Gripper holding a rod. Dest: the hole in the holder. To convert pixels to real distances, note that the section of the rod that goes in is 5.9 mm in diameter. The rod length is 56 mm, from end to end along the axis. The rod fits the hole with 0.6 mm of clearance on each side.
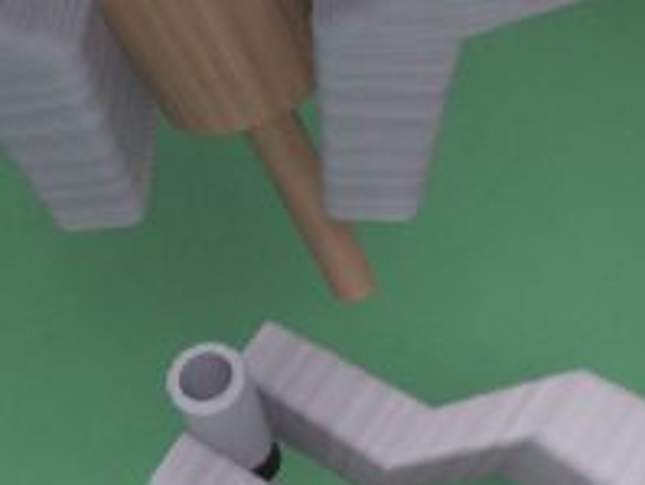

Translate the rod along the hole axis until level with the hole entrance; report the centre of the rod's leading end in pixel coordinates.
(355, 290)
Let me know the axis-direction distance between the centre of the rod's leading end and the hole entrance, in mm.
1 mm
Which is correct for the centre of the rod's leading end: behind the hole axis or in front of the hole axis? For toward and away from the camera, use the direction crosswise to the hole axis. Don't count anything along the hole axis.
Behind
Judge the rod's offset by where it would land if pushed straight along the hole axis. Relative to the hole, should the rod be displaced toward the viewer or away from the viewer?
Toward the viewer
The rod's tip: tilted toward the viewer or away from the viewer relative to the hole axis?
Toward
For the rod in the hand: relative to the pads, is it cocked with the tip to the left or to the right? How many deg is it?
Right, 16°
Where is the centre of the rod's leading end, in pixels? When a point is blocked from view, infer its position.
(354, 287)
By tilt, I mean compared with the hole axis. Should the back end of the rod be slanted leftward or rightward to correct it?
It should be slanted rightward.
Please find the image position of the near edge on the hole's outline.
(211, 400)
